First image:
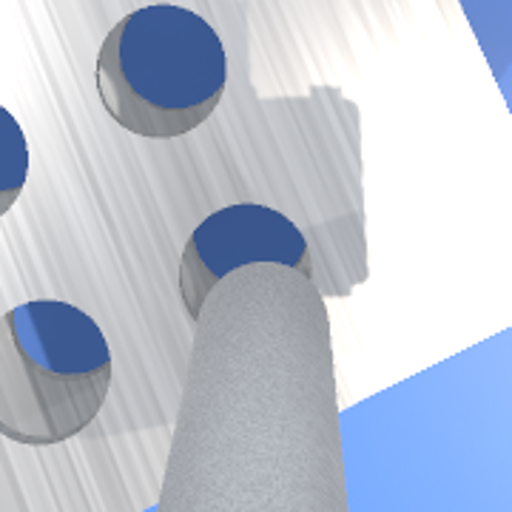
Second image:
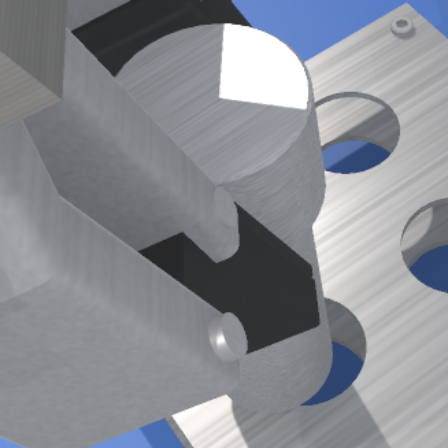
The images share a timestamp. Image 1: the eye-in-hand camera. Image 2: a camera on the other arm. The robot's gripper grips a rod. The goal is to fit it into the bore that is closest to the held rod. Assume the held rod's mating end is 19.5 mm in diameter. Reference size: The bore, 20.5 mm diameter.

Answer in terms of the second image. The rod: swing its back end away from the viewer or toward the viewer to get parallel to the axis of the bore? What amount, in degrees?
0 deg
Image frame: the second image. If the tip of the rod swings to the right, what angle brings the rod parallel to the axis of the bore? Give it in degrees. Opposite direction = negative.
0
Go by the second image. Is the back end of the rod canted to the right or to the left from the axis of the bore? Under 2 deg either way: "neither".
neither
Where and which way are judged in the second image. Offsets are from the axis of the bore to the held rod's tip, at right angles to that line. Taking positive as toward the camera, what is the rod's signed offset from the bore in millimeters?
+2.8 mm
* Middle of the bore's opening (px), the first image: (245, 273)
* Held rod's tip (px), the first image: (263, 331)
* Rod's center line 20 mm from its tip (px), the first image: (257, 431)
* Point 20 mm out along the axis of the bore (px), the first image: (236, 354)
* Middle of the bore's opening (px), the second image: (306, 348)
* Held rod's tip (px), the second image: (273, 356)
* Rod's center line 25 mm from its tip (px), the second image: (253, 277)
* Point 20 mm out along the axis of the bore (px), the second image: (294, 288)
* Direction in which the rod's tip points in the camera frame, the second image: [0.06, 0.64, 0.77]
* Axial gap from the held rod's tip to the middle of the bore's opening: 5.4 mm
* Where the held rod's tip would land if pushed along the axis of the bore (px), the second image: (277, 371)
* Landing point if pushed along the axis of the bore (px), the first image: (264, 310)
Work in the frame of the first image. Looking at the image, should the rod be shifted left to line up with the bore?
Yes
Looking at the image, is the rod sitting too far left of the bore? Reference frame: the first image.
No
